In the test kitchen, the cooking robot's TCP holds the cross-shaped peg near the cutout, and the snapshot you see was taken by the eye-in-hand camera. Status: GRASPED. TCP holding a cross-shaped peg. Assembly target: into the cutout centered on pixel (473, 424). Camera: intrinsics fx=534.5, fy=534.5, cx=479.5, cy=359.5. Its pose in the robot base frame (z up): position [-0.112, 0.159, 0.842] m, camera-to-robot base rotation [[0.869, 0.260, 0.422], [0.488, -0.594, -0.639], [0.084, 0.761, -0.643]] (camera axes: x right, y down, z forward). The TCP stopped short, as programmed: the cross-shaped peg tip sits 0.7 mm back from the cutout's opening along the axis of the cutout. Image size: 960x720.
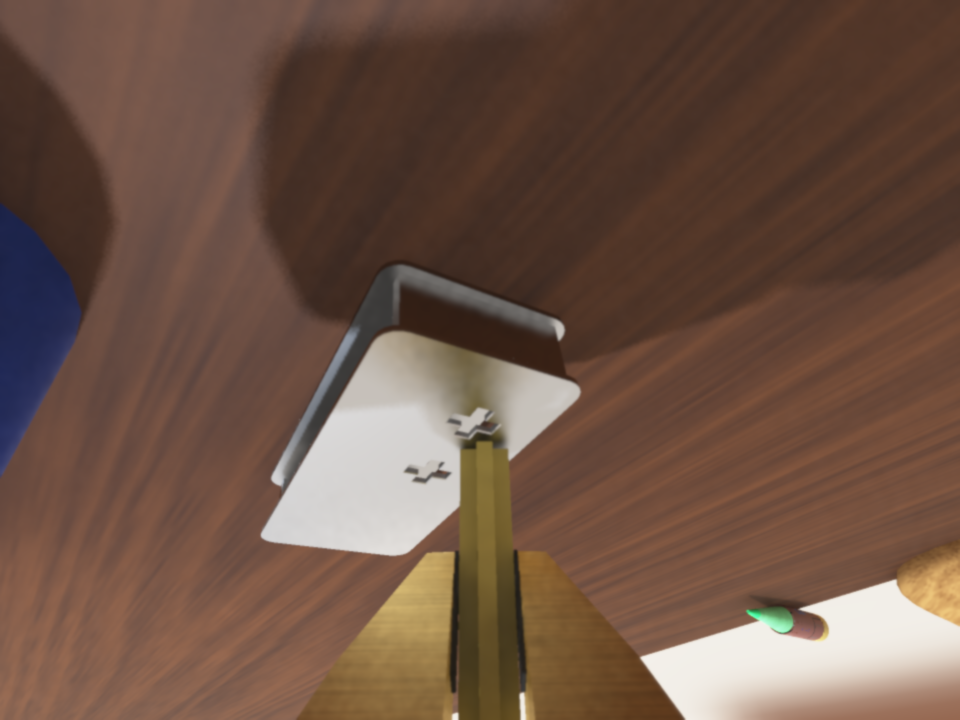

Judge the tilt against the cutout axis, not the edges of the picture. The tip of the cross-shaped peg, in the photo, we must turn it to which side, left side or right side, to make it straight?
left
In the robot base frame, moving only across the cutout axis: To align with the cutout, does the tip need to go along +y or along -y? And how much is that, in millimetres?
+y, 7.9 mm
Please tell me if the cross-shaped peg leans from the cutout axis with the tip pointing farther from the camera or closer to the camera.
closer
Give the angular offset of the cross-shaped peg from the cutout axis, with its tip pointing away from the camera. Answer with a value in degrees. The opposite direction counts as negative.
-5.1
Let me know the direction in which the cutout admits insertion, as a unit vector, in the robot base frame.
[0.00, 0.00, -1.00]
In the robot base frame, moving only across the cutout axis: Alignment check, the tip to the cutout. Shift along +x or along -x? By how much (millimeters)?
-x, 7.0 mm
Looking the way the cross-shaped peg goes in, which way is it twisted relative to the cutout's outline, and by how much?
Counterclockwise, 29.2°
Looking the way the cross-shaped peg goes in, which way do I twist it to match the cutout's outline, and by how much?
Clockwise, 29.2°
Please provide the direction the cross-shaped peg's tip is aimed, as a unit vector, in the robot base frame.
[0.02, 0.12, -0.99]
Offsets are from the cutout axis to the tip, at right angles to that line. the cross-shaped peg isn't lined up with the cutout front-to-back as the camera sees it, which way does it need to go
forward, toward the camera
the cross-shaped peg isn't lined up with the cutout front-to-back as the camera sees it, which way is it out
back, away from the camera
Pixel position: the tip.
(484, 451)
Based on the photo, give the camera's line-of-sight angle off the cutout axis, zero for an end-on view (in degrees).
56.7 deg
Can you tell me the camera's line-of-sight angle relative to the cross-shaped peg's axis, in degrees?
64.9 deg
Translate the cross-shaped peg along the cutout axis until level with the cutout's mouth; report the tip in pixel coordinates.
(483, 448)
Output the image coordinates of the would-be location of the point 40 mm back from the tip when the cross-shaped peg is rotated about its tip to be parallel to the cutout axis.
(504, 648)
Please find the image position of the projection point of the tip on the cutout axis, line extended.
(473, 427)
